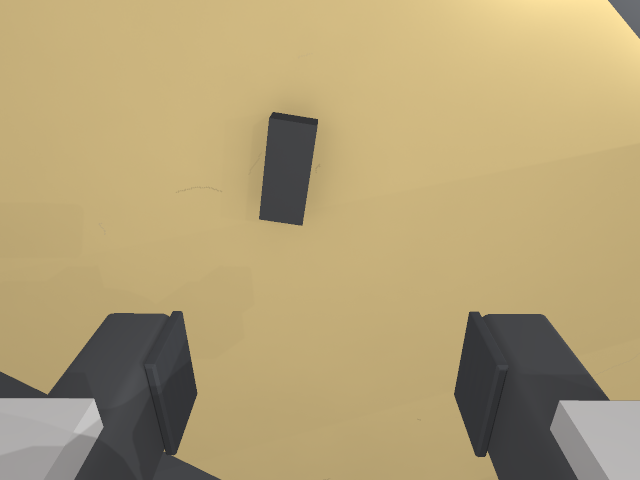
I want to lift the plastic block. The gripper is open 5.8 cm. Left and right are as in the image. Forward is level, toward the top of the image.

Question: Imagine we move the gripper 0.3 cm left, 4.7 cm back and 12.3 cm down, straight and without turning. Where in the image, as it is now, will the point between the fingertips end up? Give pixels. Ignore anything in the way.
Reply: [318, 262]

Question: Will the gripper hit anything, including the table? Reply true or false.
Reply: false

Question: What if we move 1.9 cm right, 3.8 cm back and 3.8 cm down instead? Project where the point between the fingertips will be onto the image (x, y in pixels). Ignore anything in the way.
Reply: [381, 365]

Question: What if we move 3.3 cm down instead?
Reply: [325, 275]

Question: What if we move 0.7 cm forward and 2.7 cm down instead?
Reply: [325, 264]

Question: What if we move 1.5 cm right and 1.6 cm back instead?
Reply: [387, 406]
